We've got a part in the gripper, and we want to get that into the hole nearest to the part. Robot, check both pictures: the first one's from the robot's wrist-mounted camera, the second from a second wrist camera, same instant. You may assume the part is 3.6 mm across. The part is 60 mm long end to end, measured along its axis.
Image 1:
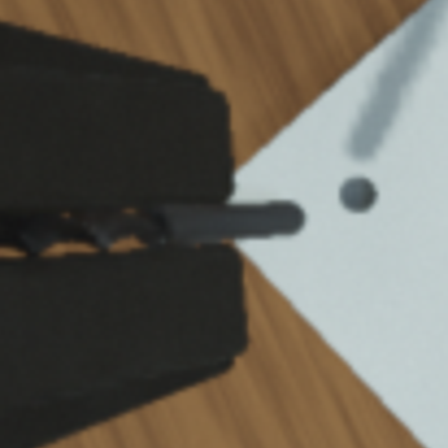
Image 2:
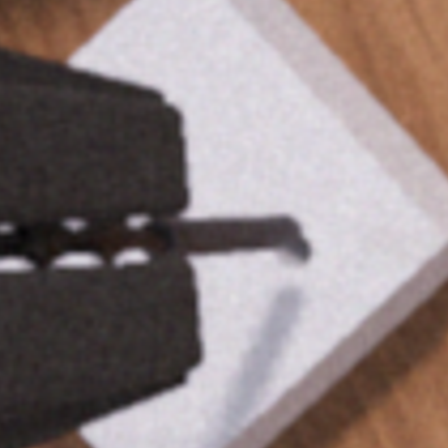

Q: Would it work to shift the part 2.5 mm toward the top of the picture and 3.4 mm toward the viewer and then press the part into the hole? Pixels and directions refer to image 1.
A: Yes. It's already straight, so go ahead.
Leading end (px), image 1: [289, 218]
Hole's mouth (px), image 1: [358, 194]
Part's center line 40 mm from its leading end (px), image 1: [60, 232]
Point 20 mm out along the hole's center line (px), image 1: [281, 192]
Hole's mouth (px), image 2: [293, 250]
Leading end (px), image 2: [286, 231]
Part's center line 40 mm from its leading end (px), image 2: [69, 245]
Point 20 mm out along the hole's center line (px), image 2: [202, 263]
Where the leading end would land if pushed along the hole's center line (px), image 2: [325, 227]
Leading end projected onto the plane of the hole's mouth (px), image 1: [325, 218]
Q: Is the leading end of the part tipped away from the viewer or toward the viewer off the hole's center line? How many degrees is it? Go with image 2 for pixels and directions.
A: Away, 2°
